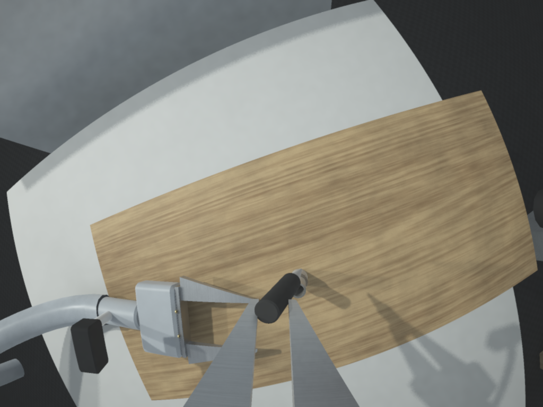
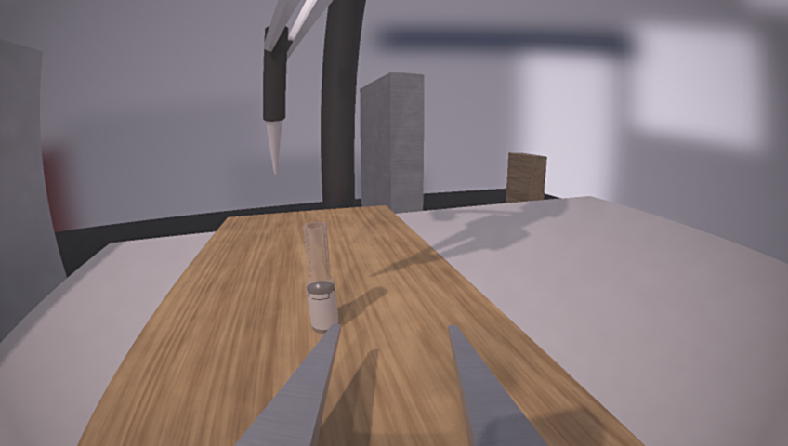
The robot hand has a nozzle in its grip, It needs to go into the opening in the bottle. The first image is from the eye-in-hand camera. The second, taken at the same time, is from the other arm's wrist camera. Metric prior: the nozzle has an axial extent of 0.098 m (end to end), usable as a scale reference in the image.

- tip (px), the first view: (300, 269)
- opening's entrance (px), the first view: (298, 290)
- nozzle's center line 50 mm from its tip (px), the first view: (287, 286)
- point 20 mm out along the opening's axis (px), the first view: (297, 295)
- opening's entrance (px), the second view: (314, 225)
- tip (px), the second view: (275, 173)
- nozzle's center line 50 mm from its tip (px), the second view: (274, 101)
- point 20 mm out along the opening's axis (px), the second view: (312, 196)
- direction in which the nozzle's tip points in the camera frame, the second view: [-0.09, 0.88, 0.46]
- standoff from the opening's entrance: 35.6 mm
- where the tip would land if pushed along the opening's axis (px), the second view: (280, 223)
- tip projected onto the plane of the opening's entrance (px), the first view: (301, 264)
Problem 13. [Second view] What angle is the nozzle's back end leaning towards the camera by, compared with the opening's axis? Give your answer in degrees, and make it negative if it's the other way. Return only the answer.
12.2
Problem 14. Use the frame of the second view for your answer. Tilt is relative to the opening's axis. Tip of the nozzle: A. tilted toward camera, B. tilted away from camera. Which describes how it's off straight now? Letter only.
B
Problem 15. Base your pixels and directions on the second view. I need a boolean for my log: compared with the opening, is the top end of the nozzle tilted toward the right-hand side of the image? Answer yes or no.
yes
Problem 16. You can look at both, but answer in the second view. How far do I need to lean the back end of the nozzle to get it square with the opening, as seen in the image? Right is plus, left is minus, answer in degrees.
-1.7°
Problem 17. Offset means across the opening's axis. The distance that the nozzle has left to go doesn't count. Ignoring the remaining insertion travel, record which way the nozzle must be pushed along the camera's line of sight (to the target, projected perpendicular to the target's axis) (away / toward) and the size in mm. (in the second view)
Toward, 12.5 mm
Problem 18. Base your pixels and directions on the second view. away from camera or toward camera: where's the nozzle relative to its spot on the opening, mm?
away from camera, 12.5 mm
